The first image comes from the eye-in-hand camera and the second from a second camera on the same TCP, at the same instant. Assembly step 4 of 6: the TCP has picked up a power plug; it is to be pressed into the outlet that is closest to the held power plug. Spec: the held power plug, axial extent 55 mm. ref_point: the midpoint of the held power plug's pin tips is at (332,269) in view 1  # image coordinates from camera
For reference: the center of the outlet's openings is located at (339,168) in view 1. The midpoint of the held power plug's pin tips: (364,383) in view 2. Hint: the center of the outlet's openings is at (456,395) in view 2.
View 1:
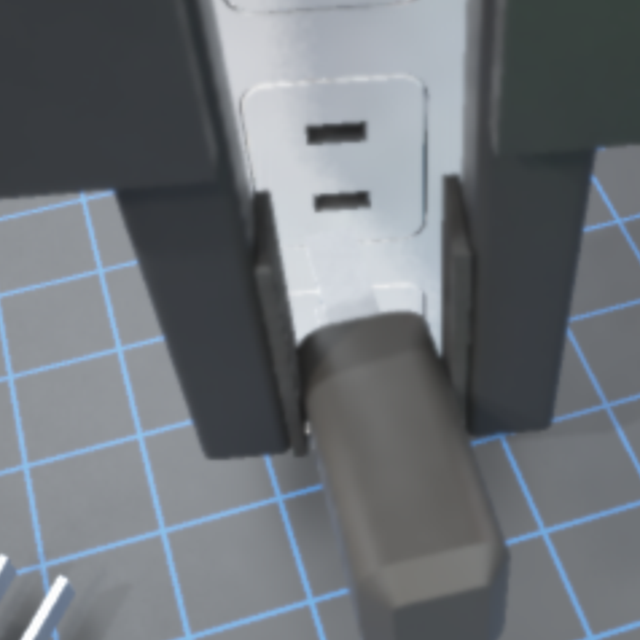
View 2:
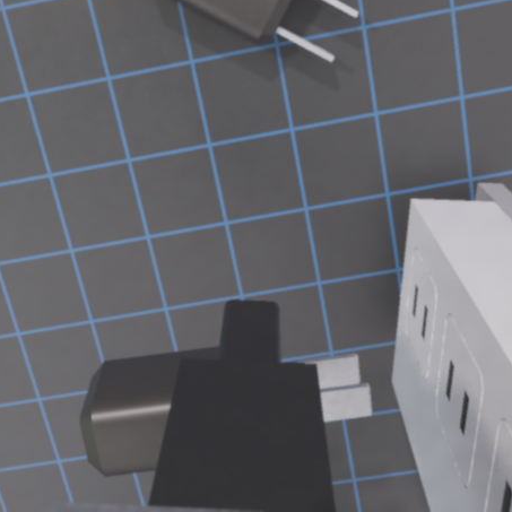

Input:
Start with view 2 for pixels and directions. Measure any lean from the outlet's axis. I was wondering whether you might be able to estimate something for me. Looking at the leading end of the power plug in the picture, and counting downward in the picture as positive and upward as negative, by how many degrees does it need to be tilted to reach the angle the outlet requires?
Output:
+10°

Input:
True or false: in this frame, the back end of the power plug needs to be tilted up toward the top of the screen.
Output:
True

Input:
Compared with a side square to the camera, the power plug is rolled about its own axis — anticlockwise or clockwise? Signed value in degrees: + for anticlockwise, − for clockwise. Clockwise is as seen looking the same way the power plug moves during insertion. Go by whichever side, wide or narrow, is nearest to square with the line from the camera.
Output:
-29

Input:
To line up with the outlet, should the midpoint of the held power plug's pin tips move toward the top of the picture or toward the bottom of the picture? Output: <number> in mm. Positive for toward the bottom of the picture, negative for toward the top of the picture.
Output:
2

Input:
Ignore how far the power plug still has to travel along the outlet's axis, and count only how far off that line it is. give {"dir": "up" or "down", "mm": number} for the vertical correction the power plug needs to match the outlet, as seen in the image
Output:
{"dir": "down", "mm": 2}

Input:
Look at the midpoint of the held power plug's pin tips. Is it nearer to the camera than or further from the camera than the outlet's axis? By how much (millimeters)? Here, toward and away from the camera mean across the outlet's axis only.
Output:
nearer, 1 mm
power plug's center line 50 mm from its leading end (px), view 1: (429,594)
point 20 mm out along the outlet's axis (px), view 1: (348,277)
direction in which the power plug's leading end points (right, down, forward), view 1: [-0.24, -0.79, 0.56]
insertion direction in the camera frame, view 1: [-0.09, -0.85, 0.52]
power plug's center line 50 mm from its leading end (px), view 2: (115,414)
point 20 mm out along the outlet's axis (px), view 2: (356,391)
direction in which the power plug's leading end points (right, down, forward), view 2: [0.99, -0.13, -0.01]
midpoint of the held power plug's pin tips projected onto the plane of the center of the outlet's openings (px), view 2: (458,387)
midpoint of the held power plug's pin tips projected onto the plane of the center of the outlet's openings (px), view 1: (325,169)

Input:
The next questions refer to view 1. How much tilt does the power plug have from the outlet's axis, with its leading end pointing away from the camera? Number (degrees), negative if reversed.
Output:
4

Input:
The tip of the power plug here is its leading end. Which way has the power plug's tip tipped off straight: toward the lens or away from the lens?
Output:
Away from the lens, by 4°.
